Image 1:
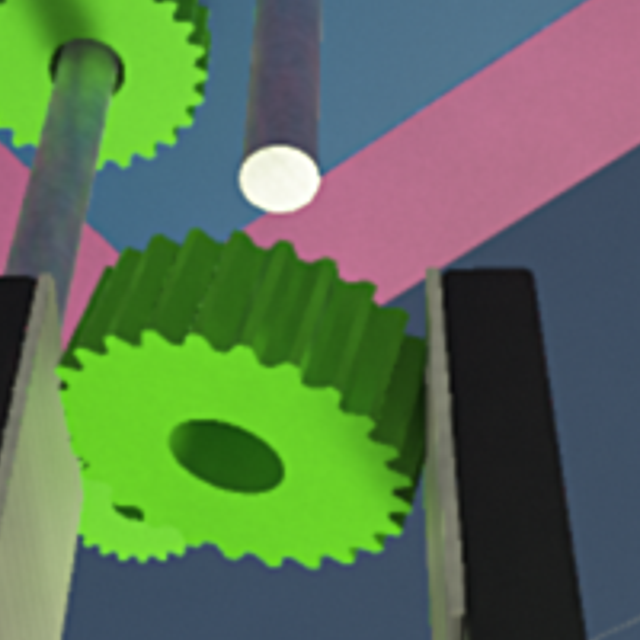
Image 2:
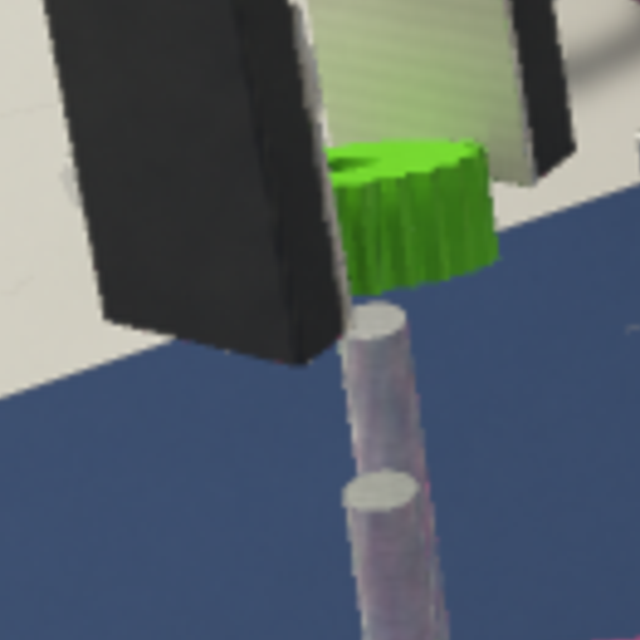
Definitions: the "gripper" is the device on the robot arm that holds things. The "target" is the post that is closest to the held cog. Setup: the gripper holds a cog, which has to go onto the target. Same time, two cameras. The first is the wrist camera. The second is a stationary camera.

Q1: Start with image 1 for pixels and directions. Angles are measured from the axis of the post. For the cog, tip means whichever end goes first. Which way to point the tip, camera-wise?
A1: Away from the camera.
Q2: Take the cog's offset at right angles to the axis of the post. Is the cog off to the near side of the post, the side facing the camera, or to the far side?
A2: far
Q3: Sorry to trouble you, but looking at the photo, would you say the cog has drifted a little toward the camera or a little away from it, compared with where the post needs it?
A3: away
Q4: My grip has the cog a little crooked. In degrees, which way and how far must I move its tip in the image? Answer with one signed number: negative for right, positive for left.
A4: 15°
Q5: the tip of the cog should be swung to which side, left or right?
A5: left
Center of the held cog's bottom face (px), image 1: (265, 353)
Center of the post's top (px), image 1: (279, 179)
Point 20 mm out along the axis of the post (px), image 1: (270, 348)
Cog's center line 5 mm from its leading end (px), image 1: (243, 412)
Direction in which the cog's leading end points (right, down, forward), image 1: [0.27, -0.67, 0.69]
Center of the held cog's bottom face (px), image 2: (344, 274)
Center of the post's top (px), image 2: (380, 490)
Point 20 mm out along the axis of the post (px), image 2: (349, 271)
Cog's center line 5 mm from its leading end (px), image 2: (336, 211)
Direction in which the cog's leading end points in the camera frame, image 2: [0.13, 0.99, 0.08]
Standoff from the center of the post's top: 19.3 mm
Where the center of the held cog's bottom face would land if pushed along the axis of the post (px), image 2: (373, 485)
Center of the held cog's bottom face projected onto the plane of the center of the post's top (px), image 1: (274, 189)
